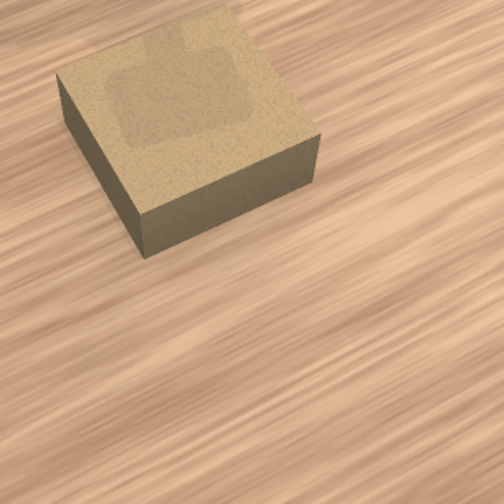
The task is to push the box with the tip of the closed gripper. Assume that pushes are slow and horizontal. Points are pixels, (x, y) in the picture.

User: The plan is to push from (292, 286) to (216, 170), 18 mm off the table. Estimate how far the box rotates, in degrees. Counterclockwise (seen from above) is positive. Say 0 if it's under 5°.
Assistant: 0
